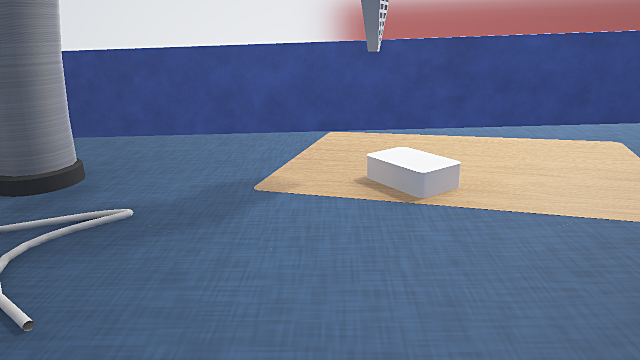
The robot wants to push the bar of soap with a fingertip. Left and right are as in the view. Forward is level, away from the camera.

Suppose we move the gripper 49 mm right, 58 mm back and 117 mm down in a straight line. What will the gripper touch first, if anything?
The bar of soap
